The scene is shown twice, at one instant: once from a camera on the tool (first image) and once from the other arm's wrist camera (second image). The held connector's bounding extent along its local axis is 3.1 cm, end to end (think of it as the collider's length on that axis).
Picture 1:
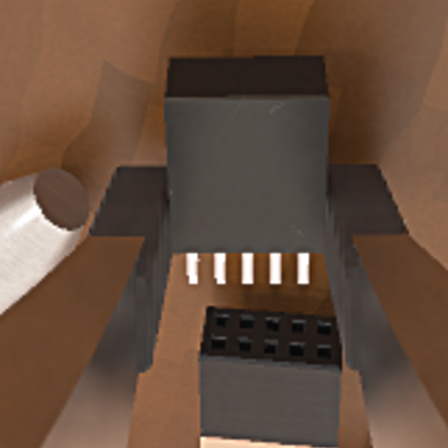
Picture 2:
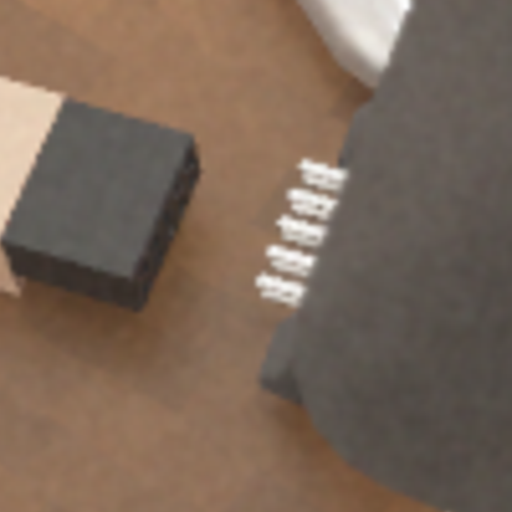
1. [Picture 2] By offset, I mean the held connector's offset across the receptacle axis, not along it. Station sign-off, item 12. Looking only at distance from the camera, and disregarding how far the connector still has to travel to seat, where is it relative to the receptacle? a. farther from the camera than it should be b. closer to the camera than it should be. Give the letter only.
a

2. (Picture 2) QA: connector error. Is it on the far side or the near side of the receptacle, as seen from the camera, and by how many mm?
Far side, 1.2 mm

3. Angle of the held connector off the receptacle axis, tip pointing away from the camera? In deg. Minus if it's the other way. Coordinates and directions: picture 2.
0

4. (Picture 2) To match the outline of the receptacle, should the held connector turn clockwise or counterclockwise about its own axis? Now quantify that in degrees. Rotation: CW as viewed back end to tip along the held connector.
clockwise, 6°

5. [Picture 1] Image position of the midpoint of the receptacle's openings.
[271, 335]

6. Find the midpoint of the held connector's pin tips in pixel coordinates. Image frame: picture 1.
[248, 269]

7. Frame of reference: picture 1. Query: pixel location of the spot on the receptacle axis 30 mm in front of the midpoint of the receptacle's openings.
[272, 162]

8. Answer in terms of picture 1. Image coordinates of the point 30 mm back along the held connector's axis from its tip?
[246, 80]

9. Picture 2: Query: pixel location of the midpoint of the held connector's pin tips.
[282, 229]

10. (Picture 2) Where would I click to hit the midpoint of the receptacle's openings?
[169, 224]

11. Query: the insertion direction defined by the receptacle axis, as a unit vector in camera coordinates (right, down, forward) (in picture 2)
[-0.96, -0.26, 0.14]

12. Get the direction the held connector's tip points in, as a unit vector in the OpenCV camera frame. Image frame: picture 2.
[-0.96, -0.26, 0.14]

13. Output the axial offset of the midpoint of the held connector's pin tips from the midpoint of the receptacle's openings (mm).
12.2 mm

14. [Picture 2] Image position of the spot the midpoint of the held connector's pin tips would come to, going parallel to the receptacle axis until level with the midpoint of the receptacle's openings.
[179, 199]

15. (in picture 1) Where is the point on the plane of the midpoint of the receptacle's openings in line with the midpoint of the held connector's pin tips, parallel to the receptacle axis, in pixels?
[248, 334]
